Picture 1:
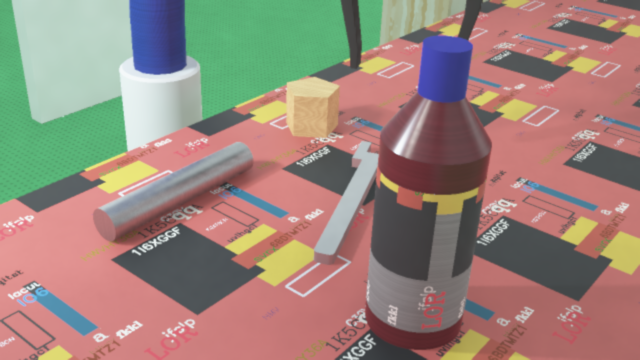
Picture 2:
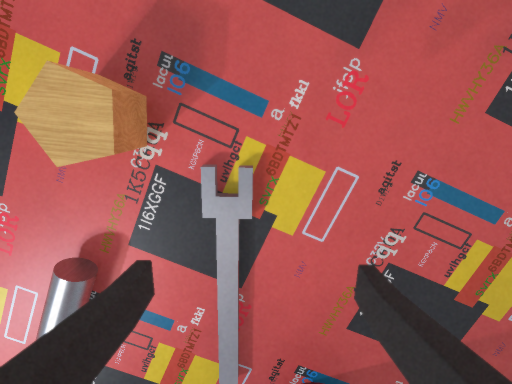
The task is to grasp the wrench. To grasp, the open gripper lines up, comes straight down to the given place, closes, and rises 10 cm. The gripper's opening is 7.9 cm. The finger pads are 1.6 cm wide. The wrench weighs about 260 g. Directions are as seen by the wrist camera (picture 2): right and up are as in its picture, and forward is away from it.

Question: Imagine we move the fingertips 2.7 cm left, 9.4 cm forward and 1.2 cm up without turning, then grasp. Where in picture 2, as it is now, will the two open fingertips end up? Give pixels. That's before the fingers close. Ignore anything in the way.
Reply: (165, 221) and (272, 223)

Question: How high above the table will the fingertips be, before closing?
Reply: 0.3 cm

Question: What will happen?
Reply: It's held firmly, and lifts cleanly.
